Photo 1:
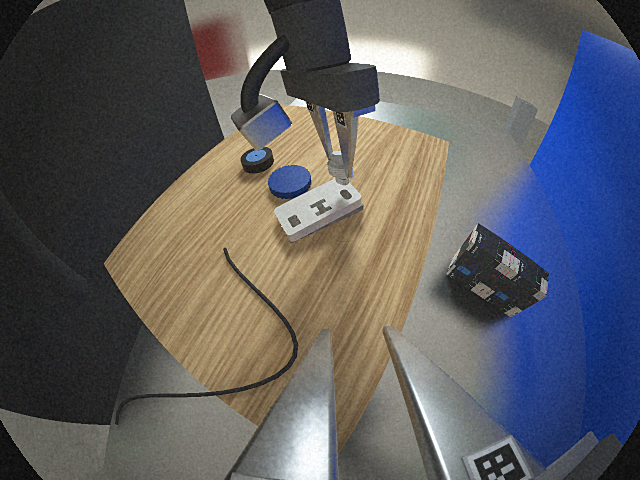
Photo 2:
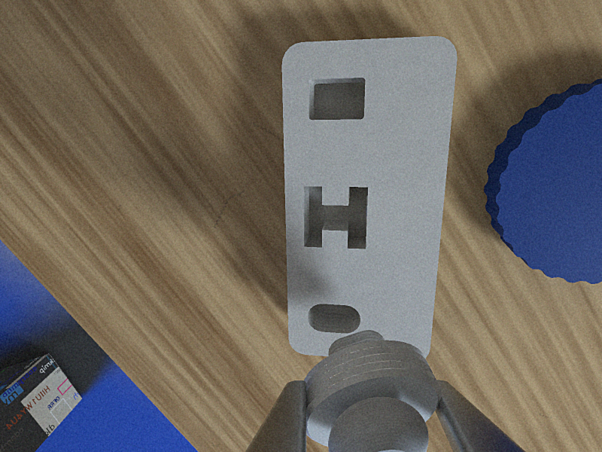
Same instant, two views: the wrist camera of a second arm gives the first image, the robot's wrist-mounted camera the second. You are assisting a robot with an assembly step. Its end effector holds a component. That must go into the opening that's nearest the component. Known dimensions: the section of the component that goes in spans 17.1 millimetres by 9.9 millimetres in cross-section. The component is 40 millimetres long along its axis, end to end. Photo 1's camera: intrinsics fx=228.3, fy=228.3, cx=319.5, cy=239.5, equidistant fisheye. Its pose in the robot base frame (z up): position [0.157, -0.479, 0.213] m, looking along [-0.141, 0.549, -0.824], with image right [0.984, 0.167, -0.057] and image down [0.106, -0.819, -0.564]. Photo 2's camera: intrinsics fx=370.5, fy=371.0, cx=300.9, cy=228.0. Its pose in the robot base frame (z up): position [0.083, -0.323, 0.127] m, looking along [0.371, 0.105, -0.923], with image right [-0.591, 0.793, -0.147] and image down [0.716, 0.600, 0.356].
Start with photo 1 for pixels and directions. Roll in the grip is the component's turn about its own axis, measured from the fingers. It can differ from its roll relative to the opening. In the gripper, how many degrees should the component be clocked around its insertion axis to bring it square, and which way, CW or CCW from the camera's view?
20° CW
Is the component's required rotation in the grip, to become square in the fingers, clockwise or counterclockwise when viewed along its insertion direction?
Clockwise
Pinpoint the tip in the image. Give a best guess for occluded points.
[342, 182]
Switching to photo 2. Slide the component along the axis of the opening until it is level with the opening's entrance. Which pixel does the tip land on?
[356, 323]
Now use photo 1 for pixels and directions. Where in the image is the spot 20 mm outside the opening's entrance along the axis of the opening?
[344, 182]
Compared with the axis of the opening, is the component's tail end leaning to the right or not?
no
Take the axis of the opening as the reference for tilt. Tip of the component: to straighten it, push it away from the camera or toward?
Away
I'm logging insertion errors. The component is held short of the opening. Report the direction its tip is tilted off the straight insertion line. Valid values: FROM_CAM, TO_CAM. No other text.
TO_CAM
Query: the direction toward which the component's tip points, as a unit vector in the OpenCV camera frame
[0.20, 0.62, 0.76]
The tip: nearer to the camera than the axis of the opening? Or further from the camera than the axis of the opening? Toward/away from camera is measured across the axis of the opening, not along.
further
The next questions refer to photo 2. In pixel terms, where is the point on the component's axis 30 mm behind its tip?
[374, 428]
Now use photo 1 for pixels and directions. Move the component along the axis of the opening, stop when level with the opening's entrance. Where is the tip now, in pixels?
[343, 190]
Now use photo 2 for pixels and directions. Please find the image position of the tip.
[356, 347]
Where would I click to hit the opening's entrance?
[333, 318]
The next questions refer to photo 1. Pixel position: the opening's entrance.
[345, 194]
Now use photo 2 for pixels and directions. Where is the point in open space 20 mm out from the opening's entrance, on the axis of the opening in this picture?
[329, 354]
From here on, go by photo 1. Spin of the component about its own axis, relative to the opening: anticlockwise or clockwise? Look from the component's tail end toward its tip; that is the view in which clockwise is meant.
anticlockwise
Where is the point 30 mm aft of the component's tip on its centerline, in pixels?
[338, 160]
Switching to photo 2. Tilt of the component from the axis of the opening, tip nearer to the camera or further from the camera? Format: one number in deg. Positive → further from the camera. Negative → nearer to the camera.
0
